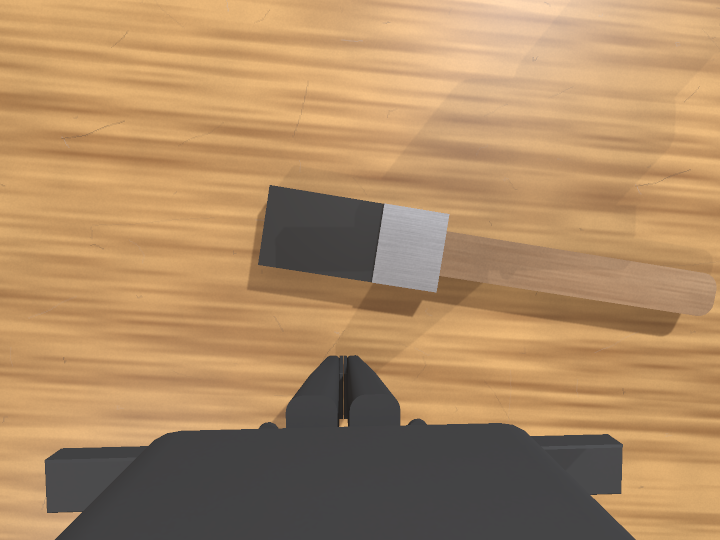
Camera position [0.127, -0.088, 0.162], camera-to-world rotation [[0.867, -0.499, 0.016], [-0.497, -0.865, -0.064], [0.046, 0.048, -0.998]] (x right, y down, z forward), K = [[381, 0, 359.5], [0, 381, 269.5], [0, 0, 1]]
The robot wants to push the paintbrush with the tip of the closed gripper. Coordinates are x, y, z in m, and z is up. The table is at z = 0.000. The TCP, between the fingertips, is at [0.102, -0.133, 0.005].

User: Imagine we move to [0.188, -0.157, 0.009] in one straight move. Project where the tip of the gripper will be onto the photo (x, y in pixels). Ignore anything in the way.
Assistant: [551, 323]

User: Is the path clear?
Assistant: Yes.

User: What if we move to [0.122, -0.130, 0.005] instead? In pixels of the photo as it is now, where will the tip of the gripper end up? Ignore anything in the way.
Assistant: [382, 344]

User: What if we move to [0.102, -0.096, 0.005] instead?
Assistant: [298, 298]
